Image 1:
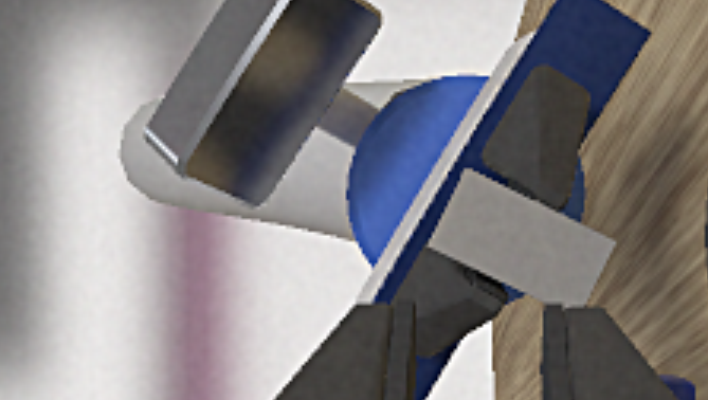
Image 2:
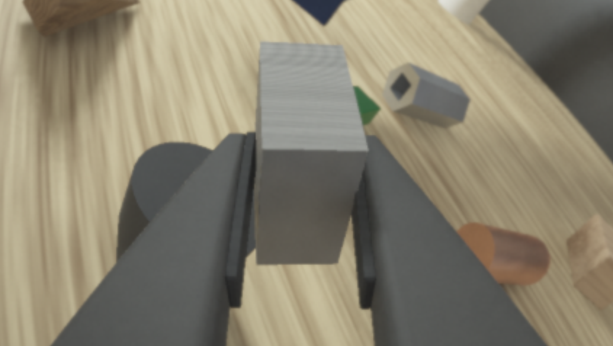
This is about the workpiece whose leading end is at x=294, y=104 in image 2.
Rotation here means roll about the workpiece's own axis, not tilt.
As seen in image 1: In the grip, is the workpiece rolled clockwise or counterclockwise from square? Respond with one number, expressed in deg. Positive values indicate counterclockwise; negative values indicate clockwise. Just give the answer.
5.1
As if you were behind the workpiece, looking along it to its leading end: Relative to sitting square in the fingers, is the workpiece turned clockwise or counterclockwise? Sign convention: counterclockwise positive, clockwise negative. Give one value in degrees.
-5.1
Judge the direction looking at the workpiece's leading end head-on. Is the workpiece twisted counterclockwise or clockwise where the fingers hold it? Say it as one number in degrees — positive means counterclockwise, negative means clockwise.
5.1
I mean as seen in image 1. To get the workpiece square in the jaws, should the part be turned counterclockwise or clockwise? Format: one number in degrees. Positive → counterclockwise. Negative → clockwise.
-5.1
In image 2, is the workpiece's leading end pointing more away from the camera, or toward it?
Away
